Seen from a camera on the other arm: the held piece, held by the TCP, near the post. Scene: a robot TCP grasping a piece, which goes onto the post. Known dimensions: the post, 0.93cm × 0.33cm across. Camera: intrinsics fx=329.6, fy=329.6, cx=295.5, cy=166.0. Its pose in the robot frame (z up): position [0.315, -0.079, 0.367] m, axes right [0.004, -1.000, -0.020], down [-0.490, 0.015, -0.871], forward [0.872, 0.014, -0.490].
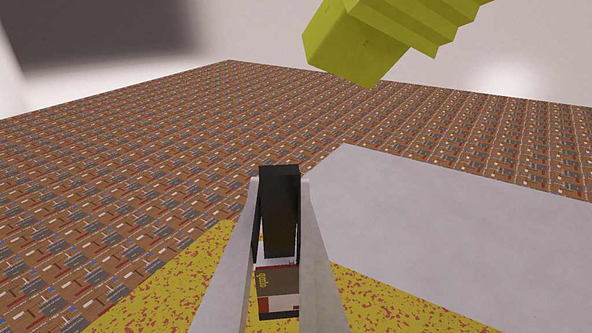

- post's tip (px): (279, 169)
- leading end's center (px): (336, 63)
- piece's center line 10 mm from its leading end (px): (373, 16)
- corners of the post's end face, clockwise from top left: (258, 165), (298, 163), (299, 174), (258, 176)
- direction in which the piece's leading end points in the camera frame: [-0.50, 0.54, 0.68]
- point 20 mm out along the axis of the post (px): (278, 96)
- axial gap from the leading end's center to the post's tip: 26 mm
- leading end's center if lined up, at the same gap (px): (278, 67)
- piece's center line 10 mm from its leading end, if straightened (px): (344, 5)
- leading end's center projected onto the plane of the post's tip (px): (322, 164)

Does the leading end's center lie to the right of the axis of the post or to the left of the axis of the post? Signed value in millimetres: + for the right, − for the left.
10

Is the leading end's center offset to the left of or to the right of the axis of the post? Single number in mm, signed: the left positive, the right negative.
-10

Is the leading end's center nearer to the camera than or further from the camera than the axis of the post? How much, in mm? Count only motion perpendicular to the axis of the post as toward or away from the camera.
further, 3 mm

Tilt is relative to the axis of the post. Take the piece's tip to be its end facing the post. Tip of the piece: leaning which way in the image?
Left

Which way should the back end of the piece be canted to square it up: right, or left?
It should be canted left.

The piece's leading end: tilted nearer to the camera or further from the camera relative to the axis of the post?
further

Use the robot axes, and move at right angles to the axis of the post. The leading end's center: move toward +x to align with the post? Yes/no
no

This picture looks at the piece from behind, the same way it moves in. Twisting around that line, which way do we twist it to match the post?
Clockwise.

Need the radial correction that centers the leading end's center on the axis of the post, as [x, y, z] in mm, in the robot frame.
[-2.3, 10.2, -0.1]

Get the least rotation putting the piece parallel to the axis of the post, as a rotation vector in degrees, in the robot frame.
[-27, 5, -8]

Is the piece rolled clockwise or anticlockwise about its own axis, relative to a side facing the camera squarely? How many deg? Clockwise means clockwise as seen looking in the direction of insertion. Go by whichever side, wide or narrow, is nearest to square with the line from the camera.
anticlockwise, 33 degrees
